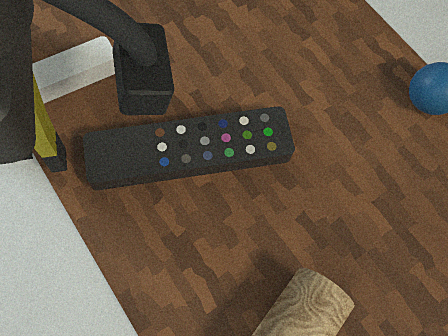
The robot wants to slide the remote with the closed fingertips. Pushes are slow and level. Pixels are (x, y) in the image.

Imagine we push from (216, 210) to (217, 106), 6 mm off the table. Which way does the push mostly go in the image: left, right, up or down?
up

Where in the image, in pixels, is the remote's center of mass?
(188, 147)

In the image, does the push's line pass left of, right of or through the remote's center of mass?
Right of it

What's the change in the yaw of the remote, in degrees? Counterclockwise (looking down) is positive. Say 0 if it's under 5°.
41
